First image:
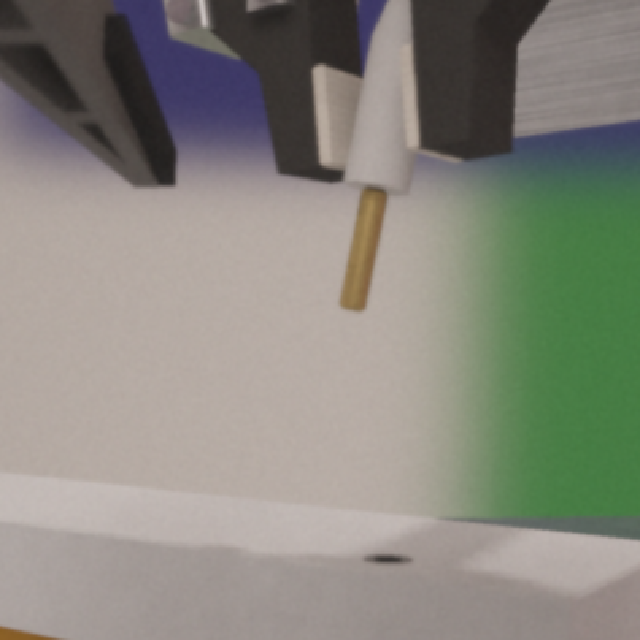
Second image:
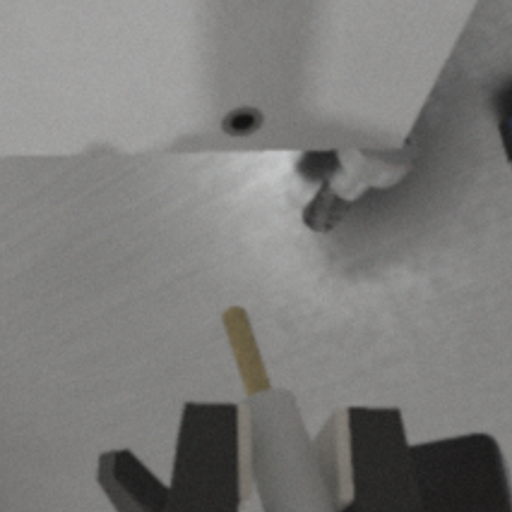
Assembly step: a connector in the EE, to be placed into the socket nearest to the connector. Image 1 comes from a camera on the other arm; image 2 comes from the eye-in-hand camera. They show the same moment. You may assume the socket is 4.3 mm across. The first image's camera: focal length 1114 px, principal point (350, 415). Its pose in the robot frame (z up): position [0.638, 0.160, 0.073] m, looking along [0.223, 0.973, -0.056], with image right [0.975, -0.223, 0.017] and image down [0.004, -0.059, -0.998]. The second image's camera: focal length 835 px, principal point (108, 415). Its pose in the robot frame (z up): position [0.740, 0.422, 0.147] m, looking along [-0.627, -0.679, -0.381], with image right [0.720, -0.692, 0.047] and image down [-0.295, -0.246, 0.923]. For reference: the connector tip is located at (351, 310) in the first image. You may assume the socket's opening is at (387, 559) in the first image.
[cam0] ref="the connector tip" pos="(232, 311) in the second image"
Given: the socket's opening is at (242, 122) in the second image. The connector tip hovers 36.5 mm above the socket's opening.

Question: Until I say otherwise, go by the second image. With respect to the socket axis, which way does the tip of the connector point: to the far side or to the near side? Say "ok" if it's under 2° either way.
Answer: far side
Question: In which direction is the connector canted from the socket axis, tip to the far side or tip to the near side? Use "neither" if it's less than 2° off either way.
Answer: far side
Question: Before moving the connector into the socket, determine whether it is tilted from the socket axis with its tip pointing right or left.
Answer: left
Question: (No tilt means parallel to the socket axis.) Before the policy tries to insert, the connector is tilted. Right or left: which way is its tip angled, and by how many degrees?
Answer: Left, 10 degrees
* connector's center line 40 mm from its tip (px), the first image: (406, 37)
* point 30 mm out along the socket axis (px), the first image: (391, 356)
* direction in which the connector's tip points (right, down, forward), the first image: [-0.20, 0.98, 0.06]
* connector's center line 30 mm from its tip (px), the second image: (286, 474)
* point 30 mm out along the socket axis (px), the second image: (262, 265)
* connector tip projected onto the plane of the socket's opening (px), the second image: (211, 135)
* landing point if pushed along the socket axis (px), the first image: (347, 558)
